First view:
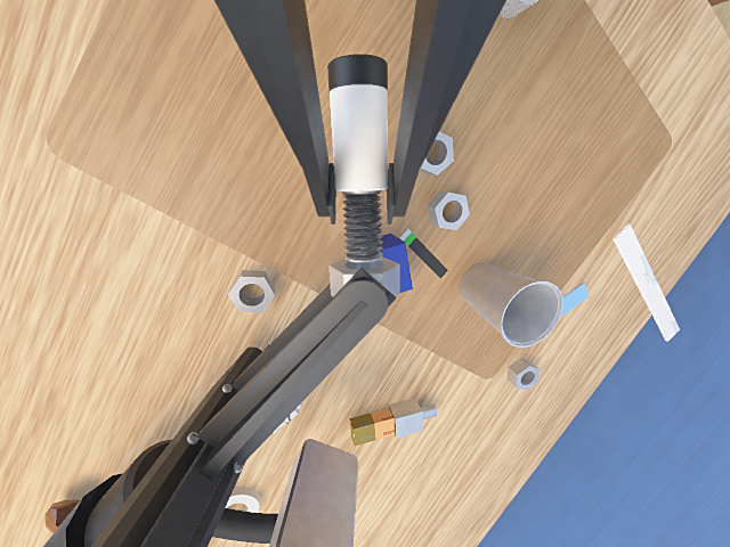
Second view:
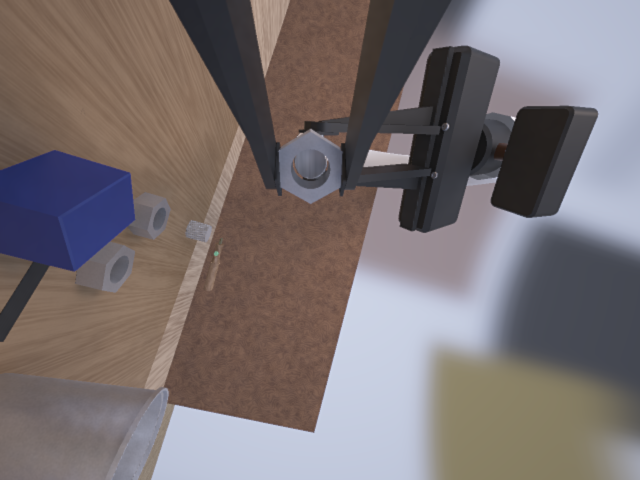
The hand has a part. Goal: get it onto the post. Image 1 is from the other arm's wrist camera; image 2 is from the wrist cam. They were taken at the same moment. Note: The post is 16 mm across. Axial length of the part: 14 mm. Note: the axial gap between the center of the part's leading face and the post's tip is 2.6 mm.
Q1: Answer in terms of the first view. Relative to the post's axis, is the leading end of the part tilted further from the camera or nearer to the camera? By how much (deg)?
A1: 0.0°
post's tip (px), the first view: (364, 258)
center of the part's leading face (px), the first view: (364, 264)
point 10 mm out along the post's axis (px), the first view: (364, 280)
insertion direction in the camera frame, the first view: [-0.03, -0.95, -0.30]
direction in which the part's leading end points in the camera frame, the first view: [-0.03, -0.95, -0.30]
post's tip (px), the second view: (310, 162)
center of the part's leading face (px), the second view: (310, 163)
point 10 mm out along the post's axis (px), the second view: (310, 166)
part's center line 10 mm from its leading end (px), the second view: (310, 167)
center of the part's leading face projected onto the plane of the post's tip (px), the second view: (310, 162)
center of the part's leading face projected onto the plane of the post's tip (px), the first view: (363, 258)
